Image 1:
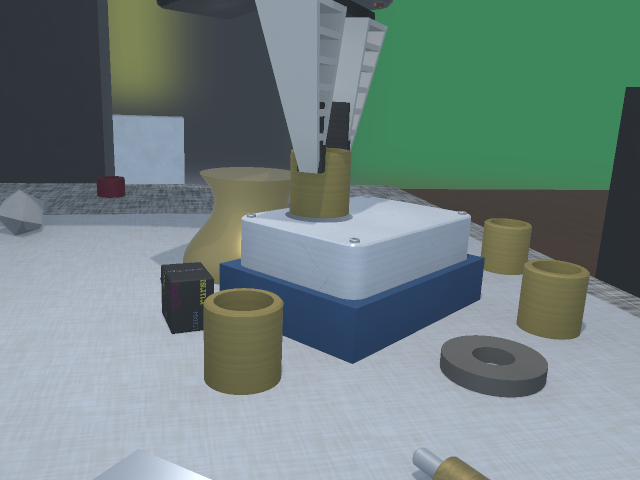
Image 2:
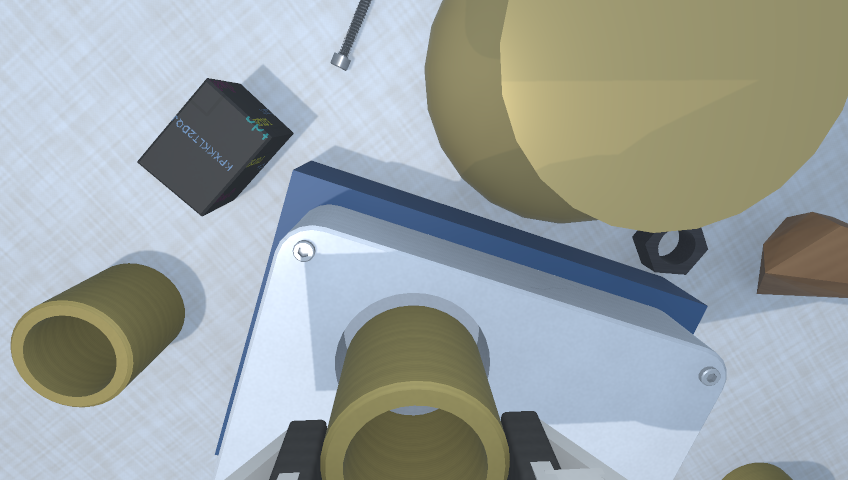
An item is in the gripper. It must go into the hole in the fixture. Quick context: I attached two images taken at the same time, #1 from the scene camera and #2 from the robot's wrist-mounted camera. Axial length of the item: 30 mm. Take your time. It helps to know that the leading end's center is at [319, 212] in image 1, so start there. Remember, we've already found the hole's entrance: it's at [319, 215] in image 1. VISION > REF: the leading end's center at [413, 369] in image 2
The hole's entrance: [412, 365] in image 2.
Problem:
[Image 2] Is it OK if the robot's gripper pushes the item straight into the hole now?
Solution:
Yes. It's lined up and straight, so guide it straight in.
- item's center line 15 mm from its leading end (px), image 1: [320, 181]
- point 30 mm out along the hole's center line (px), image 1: [321, 152]
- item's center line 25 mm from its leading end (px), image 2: [415, 449]
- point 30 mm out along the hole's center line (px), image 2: [416, 466]
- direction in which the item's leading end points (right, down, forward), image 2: [-0.04, -0.24, 0.97]
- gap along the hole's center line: 1.6 mm
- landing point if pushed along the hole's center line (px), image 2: [412, 365]
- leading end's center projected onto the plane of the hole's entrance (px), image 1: [319, 215]

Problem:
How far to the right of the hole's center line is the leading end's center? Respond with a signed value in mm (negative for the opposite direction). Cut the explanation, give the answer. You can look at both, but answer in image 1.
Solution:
0.0
